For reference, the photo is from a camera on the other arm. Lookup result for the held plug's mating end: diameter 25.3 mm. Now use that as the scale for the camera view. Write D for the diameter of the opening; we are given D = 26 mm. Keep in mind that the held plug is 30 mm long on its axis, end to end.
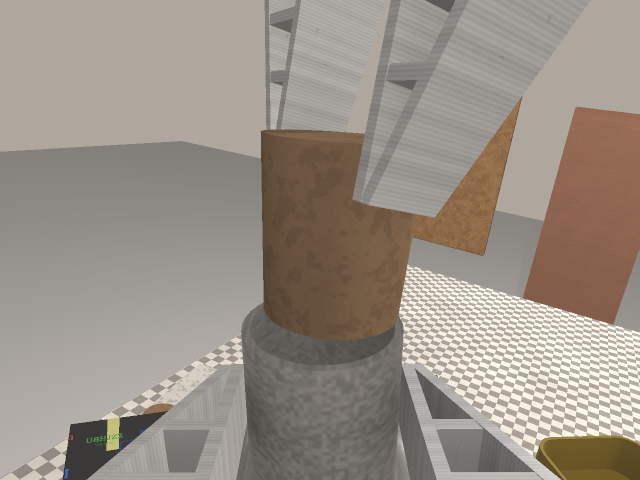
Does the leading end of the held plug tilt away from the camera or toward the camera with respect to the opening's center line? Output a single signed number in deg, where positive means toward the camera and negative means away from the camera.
3
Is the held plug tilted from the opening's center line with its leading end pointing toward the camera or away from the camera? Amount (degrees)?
toward, 3°
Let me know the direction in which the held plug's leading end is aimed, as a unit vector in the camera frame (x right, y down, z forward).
[-0.07, 0.96, 0.27]
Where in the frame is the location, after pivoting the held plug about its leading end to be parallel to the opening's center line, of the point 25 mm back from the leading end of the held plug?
(331, 168)
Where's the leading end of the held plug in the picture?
(330, 308)
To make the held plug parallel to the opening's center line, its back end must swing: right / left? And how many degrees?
left, 4°
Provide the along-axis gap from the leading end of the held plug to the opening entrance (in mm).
3.2 mm
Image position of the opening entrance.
(322, 323)
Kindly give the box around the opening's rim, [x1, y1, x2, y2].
[249, 292, 395, 364]
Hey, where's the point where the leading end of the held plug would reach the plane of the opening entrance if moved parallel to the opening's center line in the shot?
(330, 324)
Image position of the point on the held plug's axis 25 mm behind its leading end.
(342, 167)
